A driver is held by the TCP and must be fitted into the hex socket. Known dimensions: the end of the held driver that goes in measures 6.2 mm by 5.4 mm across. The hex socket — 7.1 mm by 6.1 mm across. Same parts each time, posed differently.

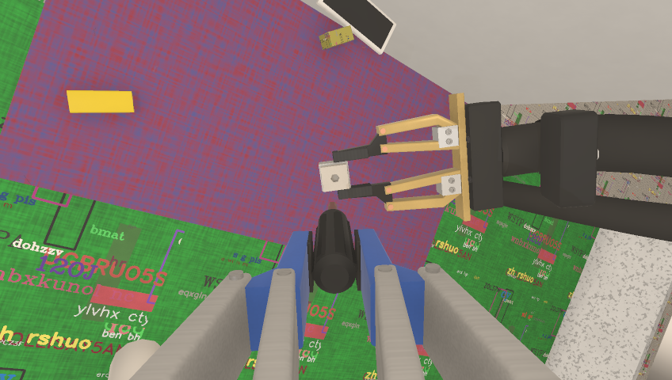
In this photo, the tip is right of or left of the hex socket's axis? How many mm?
Left, 2.6 mm
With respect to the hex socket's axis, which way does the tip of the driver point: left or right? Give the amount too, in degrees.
0°
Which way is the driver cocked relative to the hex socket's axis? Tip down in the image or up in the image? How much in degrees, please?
0°

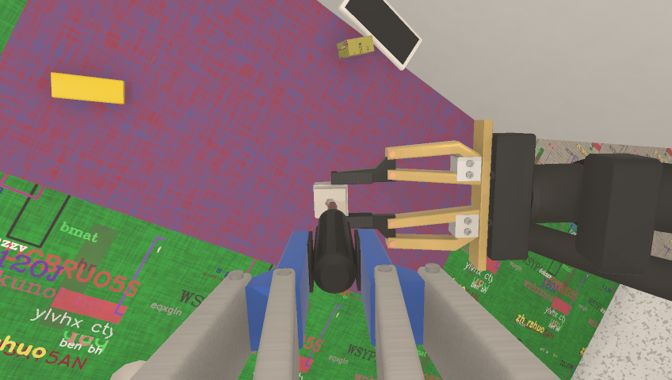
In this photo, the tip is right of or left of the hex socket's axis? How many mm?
Right, 1.8 mm
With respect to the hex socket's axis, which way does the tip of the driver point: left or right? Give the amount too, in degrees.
Left, 3°
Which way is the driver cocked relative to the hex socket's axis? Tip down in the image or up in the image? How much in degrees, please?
Up, 2°

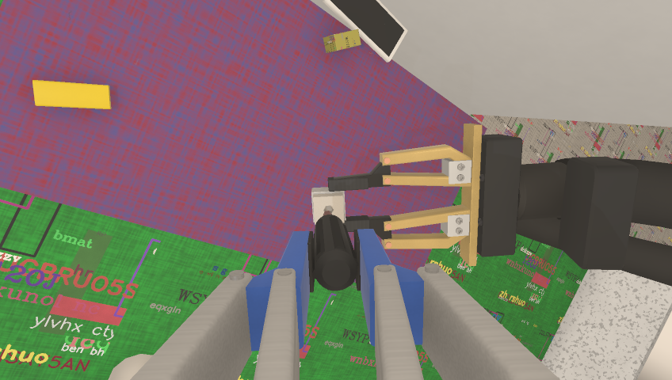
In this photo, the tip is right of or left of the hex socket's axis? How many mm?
Left, 0.9 mm
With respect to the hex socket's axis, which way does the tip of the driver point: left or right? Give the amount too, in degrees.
Left, 2°
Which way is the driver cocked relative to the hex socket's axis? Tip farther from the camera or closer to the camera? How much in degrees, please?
Farther, 6°

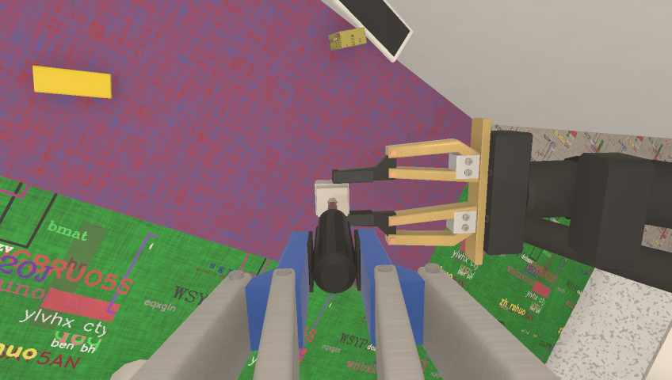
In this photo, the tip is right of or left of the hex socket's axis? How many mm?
0.0 mm
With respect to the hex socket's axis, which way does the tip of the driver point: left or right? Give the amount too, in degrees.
0°
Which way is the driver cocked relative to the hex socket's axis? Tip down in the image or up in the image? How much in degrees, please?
0°

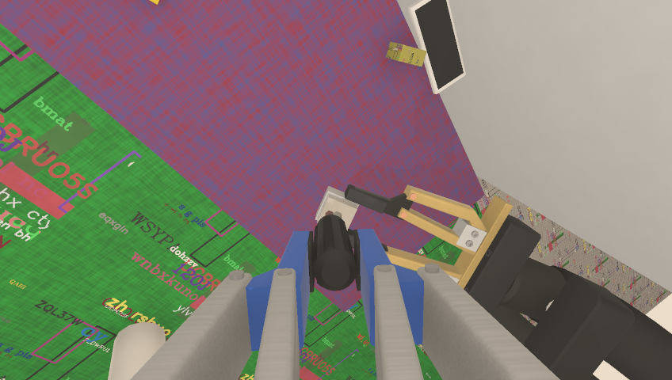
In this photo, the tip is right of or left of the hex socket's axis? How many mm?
Left, 5.3 mm
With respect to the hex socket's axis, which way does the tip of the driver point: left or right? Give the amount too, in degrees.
Left, 2°
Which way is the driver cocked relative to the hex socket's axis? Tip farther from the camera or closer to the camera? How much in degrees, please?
Farther, 8°

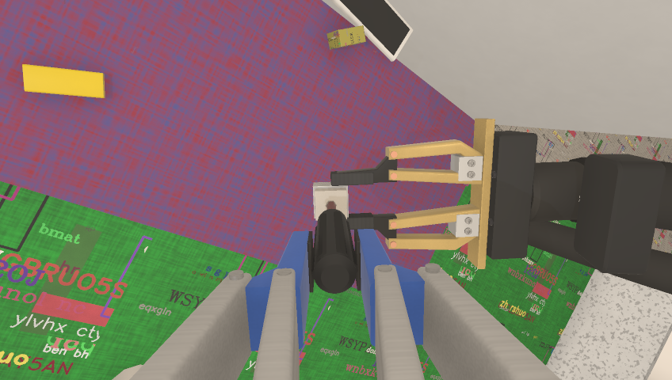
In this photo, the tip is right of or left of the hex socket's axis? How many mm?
Right, 0.2 mm
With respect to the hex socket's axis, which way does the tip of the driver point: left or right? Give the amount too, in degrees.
0°
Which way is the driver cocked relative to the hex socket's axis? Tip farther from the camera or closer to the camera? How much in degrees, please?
0°

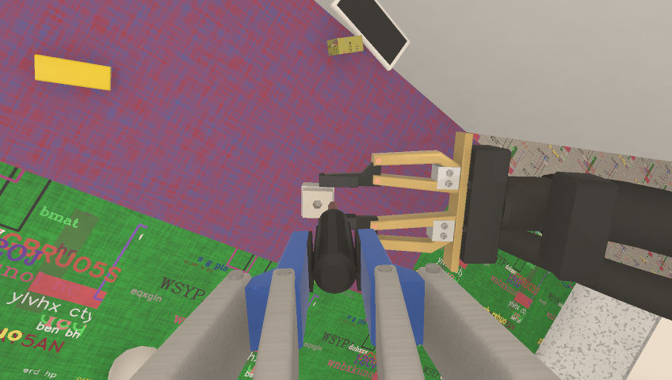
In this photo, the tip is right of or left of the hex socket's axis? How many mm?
Right, 11.1 mm
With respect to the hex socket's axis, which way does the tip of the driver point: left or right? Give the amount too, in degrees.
0°
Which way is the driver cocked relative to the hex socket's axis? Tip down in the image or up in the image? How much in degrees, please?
0°

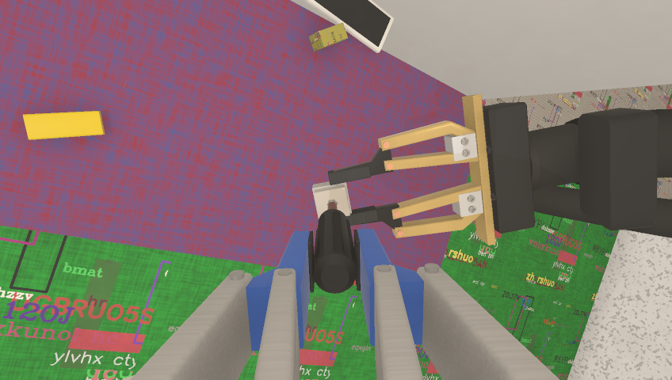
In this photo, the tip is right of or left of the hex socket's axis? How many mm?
0.0 mm
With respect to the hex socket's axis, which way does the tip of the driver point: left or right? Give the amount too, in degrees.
0°
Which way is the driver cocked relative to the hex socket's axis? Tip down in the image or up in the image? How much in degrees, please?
0°
